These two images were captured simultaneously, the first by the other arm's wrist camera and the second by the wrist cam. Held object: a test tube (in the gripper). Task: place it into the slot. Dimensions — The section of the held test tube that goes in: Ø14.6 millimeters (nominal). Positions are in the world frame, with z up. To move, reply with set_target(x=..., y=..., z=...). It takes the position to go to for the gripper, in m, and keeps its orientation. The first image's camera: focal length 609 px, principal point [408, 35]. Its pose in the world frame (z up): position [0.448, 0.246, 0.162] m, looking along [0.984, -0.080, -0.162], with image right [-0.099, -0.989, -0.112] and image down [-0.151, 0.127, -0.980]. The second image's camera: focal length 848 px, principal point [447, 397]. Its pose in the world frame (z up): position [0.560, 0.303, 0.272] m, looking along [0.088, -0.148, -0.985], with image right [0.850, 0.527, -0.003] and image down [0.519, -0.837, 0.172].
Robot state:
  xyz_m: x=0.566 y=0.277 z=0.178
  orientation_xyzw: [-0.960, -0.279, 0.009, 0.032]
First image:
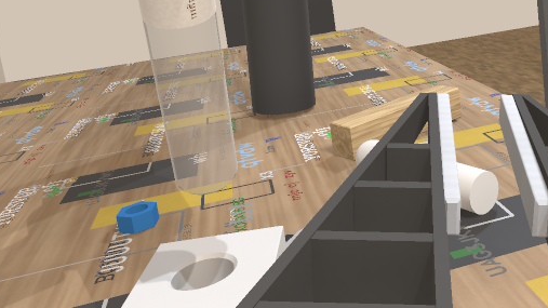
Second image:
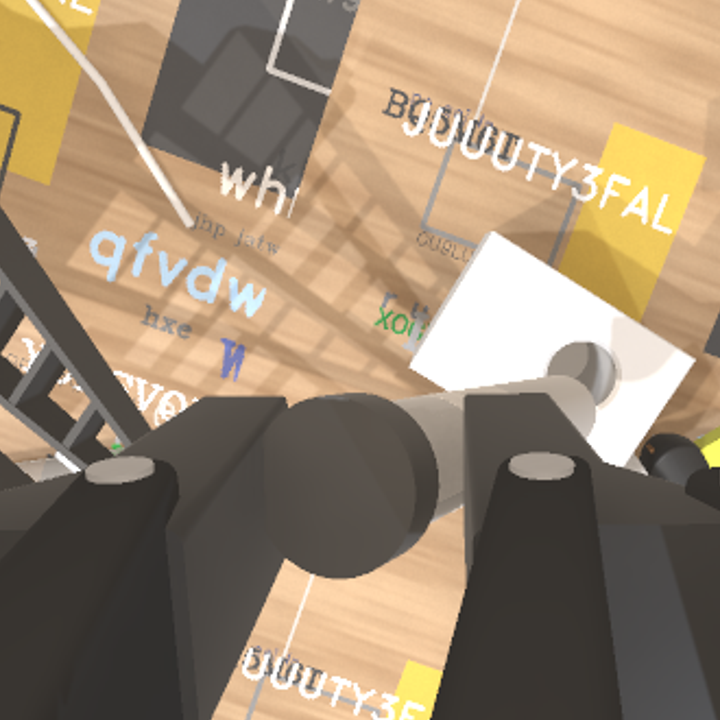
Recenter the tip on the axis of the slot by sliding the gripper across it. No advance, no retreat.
set_target(x=0.572, y=0.284, z=0.178)

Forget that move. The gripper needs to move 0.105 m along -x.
set_target(x=0.461, y=0.277, z=0.178)

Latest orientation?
[-0.960, -0.279, 0.009, 0.032]
